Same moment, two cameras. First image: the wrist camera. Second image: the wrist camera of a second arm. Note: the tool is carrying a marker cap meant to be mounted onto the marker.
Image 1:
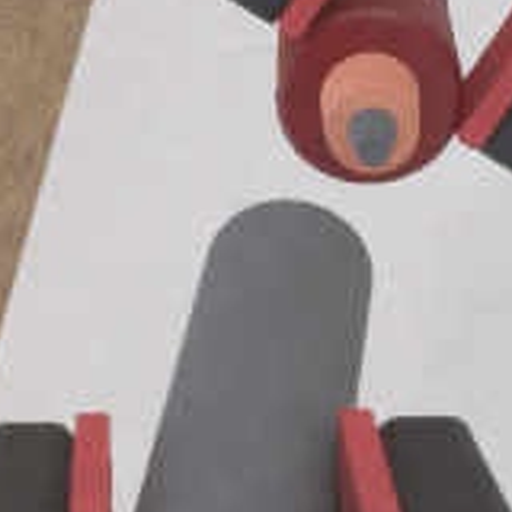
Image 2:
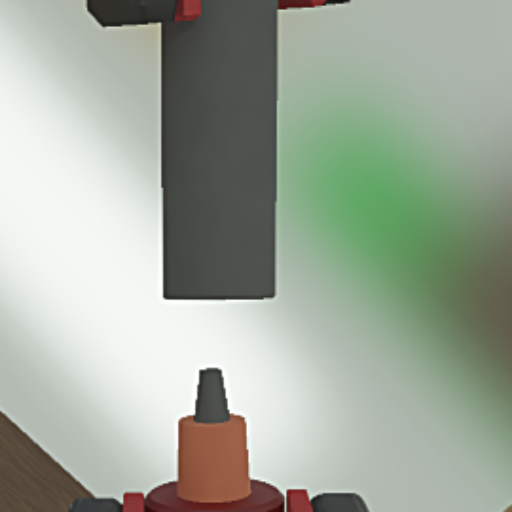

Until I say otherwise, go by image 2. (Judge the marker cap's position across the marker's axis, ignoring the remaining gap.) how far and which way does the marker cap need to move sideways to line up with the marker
1 mm left

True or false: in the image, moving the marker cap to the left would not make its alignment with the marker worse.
True

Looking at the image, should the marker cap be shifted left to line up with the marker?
Yes

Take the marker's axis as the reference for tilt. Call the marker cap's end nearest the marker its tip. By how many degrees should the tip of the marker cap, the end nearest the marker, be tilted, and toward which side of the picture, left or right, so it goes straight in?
2° to the right

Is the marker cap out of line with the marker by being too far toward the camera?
No

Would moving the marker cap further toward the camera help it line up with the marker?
Yes

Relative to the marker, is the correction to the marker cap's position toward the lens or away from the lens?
Toward the lens

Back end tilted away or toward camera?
away

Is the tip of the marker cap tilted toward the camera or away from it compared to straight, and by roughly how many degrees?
Toward the camera, 6°
